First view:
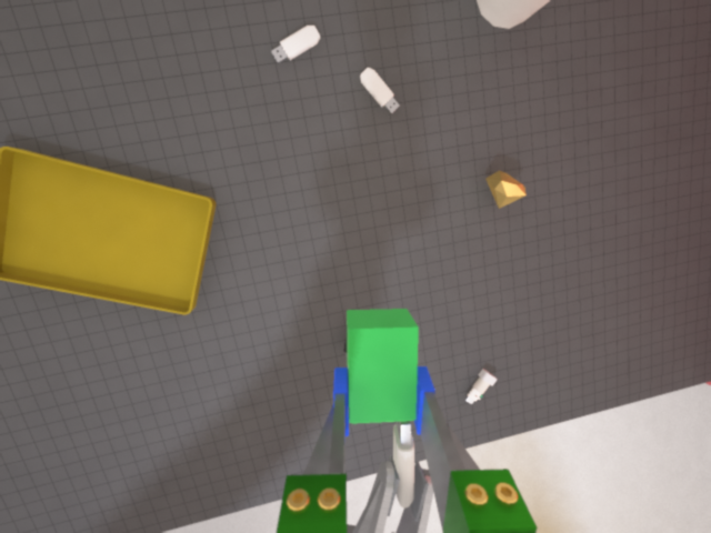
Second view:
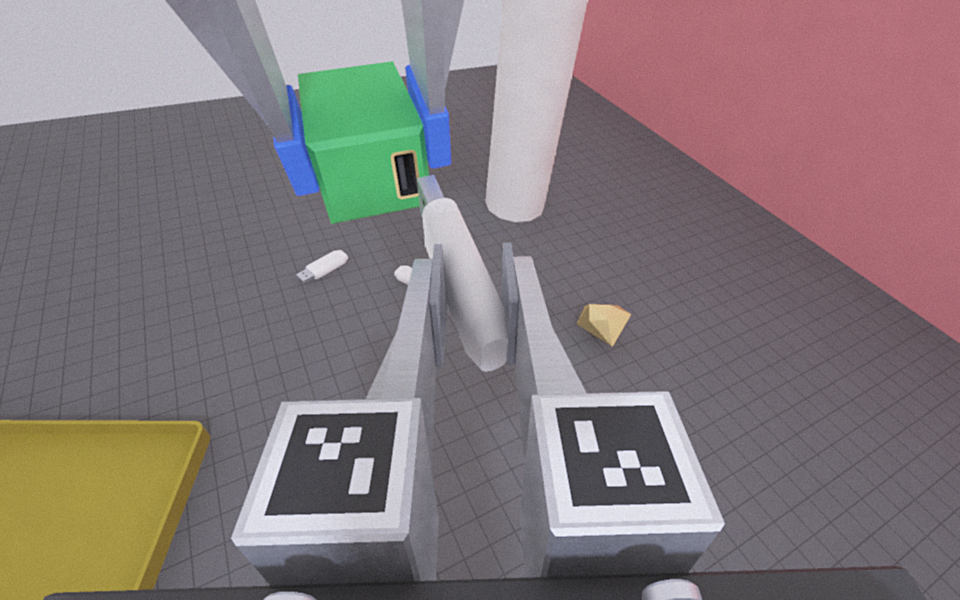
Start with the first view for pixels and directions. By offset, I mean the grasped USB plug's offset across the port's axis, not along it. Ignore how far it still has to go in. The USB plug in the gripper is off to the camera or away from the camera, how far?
Away from the camera, 3 mm.

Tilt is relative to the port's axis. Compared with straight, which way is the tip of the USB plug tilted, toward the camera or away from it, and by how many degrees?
Toward the camera, 6°

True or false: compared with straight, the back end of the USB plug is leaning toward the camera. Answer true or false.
false

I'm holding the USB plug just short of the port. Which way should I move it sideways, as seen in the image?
Left.

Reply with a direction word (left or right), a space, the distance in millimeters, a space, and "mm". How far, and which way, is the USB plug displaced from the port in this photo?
right 3 mm
